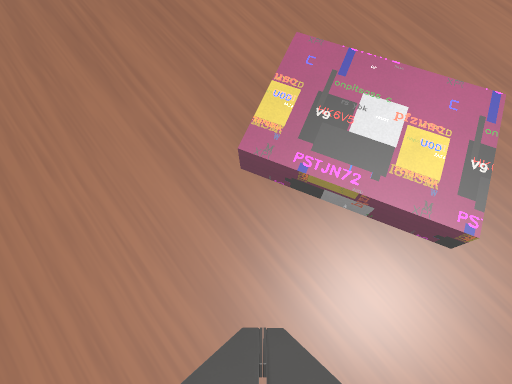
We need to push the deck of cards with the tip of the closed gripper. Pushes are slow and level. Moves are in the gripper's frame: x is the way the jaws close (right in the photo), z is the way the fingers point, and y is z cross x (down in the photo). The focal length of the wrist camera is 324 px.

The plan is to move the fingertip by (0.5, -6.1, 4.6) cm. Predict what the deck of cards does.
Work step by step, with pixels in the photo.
The push goes from (262, 333) to (277, 125).
In the photo, it goes mostly up.
The center of mass is at (368, 132). Projected to the push's height, it's at (371, 127).
The push's line passes left of the center of mass.
Pushing up, left of the center of mass, turns it clockwise.
Answer: It slides, and turns clockwise by about 20° (seen from above).
